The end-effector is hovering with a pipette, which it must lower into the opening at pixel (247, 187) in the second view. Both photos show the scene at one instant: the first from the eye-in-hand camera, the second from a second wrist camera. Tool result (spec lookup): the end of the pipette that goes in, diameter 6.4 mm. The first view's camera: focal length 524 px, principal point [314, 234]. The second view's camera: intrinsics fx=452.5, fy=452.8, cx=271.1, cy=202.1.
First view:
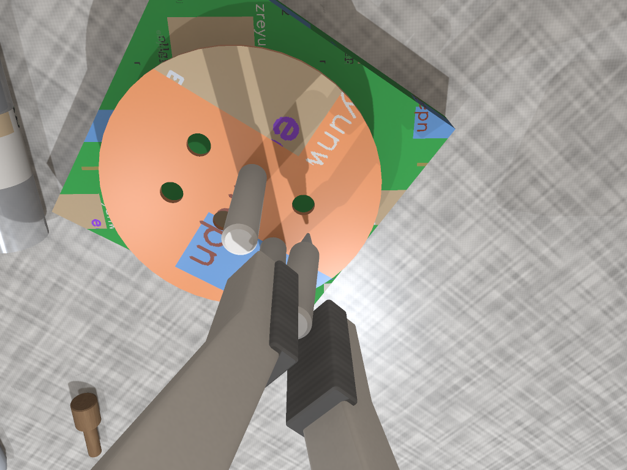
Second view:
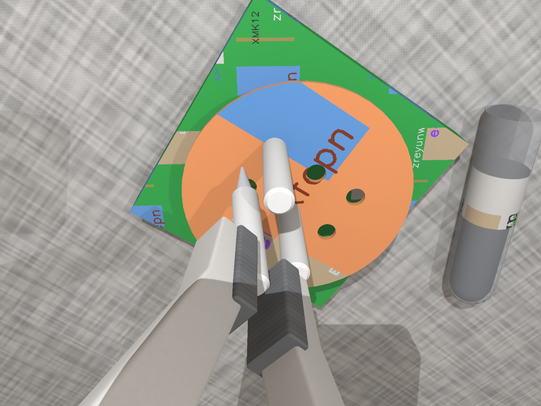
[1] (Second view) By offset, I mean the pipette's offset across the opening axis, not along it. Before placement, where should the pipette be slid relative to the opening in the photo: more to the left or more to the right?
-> It should be slid more to the right.
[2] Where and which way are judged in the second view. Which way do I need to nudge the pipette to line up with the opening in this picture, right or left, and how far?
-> Right, 2 mm
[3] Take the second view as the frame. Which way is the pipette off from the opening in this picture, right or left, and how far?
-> Left, 2 mm
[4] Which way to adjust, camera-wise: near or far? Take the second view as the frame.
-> Far.
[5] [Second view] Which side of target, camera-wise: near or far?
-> Near.
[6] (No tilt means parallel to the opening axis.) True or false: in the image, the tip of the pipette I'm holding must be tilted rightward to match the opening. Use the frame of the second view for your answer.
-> True
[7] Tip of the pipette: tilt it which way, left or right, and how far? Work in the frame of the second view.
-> 5° to the right
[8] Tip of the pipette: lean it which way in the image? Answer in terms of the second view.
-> Right
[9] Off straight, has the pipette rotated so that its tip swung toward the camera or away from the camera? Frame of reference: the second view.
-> Toward the camera
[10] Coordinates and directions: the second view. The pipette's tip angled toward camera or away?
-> toward
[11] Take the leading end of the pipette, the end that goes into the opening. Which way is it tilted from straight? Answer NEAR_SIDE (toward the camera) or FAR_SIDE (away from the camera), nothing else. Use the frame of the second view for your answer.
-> NEAR_SIDE
